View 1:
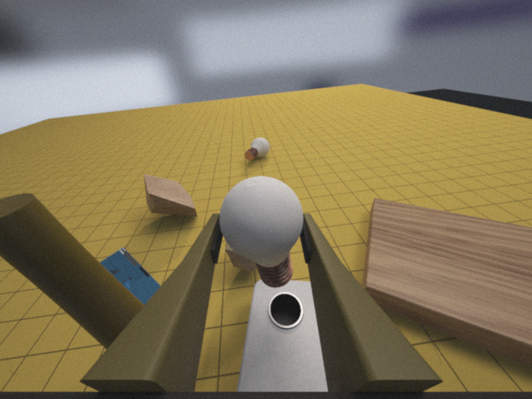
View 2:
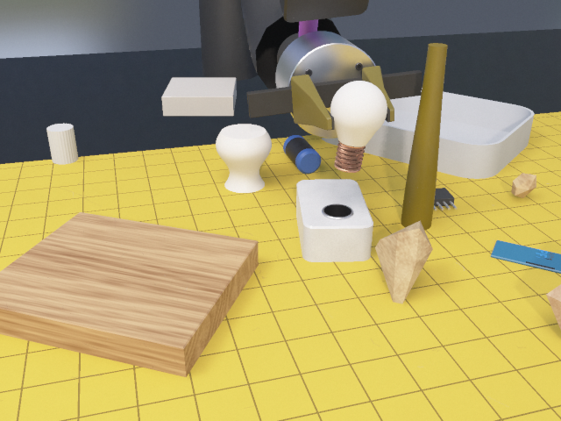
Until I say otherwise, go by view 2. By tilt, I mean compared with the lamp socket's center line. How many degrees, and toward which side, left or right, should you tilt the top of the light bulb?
7.1 degrees, left

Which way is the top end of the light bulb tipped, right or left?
It's tipped right.

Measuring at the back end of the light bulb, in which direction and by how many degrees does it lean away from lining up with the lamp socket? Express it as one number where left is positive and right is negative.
-7.1°

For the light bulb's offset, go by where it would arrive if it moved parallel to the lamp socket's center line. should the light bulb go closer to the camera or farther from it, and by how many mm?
farther from the camera, 2 mm

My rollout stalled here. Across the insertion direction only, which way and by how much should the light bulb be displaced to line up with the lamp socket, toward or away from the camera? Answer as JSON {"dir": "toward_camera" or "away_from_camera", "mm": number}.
{"dir": "away_from_camera", "mm": 2}

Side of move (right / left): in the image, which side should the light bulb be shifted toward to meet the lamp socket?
Left
